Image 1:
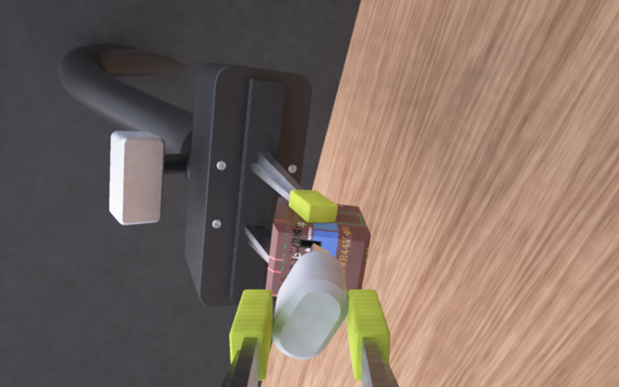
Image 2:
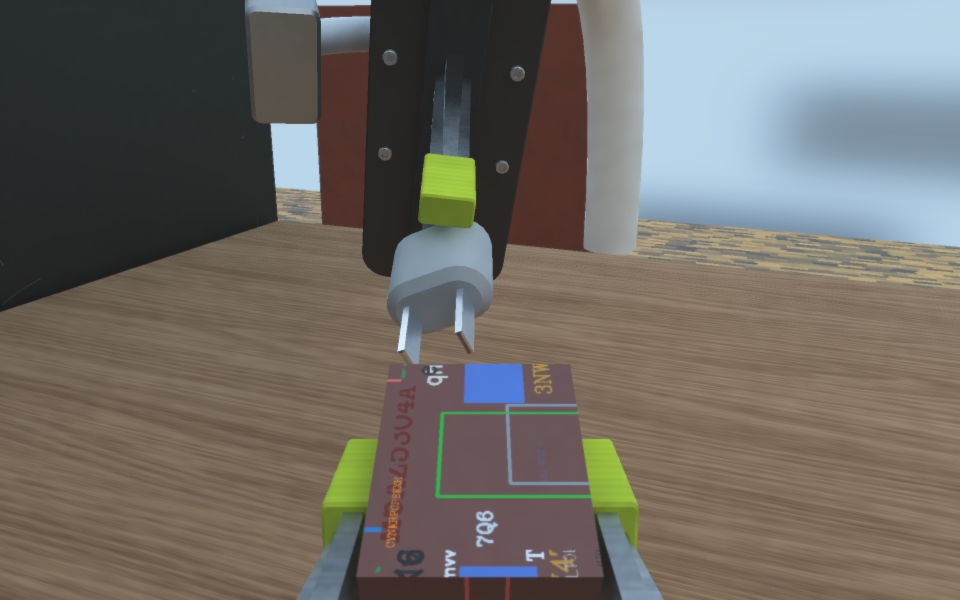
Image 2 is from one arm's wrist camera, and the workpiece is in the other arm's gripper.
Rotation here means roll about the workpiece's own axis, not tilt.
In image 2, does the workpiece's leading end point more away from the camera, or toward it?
toward
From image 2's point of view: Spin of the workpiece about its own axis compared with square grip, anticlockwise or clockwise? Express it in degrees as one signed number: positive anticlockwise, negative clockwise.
30.3
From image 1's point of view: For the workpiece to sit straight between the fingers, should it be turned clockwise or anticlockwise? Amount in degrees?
30.3 deg anticlockwise
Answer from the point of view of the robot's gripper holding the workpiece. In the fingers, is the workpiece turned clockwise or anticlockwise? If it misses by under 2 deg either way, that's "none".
clockwise
